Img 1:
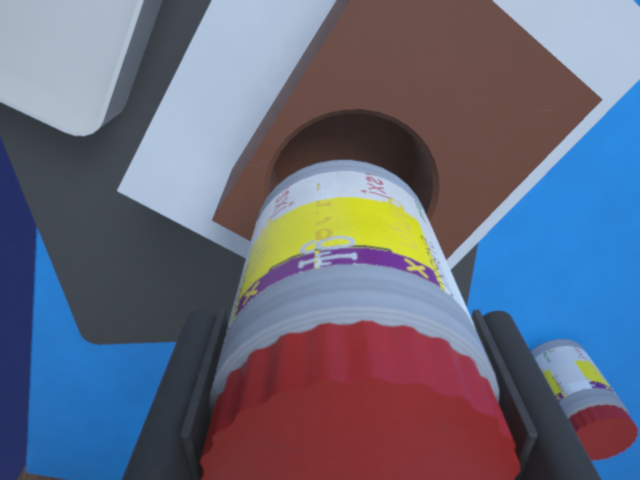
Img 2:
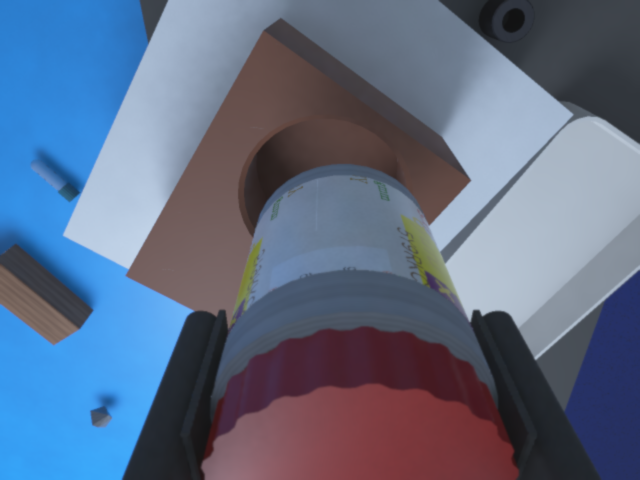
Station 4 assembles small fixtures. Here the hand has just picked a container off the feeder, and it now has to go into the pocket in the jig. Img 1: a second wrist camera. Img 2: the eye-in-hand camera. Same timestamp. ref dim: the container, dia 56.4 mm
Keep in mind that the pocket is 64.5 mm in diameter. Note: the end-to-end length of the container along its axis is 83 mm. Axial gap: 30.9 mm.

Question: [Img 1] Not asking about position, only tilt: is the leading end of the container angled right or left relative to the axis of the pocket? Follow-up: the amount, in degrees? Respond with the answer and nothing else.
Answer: Right, 1°

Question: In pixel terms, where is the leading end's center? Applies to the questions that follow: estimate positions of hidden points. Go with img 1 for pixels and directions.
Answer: [341, 238]

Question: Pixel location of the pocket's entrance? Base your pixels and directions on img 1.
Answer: [351, 197]

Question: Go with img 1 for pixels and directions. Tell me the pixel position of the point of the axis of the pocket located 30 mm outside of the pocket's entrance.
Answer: [358, 236]

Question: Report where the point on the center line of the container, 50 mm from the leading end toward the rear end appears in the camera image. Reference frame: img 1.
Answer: [348, 347]

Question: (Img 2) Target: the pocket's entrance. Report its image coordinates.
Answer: [325, 201]

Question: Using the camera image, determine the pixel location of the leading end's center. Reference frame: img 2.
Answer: [340, 241]

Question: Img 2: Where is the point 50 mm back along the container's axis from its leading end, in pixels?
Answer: [348, 351]

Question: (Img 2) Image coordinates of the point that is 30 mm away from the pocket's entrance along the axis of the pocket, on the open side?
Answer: [323, 240]

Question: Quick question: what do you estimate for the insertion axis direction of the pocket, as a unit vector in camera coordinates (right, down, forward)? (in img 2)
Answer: [0.03, -0.50, 0.87]

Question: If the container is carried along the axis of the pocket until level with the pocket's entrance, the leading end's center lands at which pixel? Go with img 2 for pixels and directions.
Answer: [340, 201]

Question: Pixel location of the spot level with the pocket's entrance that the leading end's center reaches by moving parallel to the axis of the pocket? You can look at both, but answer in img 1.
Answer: [336, 197]
